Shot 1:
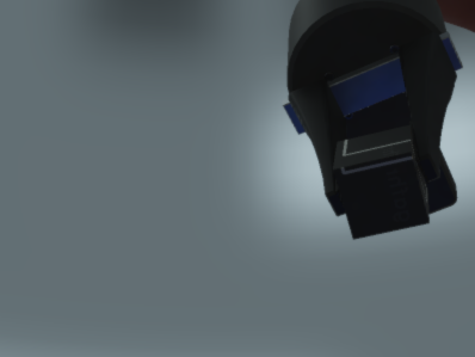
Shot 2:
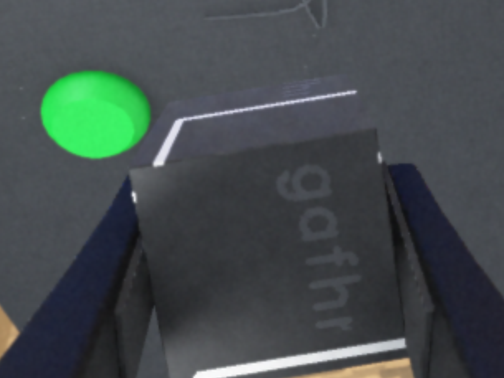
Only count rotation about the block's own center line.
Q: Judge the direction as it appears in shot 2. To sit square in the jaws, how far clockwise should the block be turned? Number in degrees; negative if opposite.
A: 9
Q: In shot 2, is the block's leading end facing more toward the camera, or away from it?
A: Away
